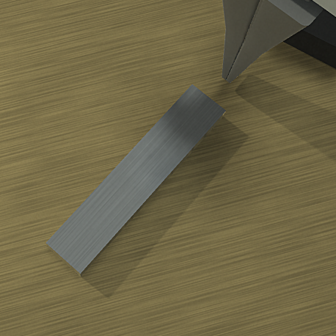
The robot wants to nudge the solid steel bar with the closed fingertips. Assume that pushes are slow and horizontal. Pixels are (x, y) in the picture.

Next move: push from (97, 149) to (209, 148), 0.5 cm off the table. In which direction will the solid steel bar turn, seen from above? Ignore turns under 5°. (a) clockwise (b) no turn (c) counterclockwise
a
